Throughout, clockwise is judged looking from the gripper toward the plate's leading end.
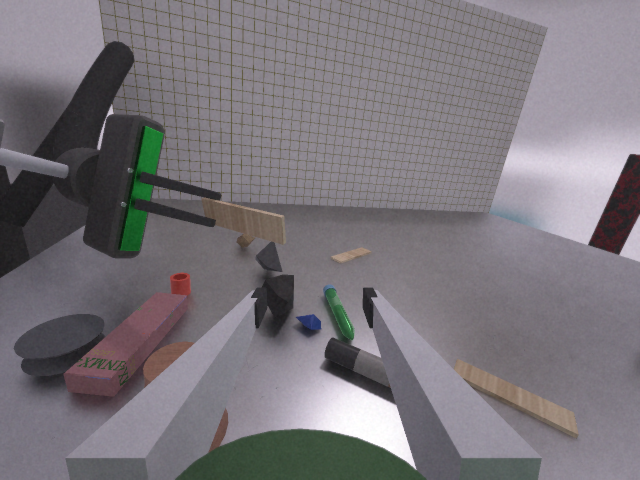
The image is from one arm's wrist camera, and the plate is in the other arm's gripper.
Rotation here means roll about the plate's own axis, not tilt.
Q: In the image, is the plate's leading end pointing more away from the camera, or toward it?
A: Toward
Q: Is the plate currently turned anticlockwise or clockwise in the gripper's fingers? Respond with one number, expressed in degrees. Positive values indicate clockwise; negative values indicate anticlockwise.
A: 28.1
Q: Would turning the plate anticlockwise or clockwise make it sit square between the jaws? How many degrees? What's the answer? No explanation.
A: Anticlockwise, 28.1°
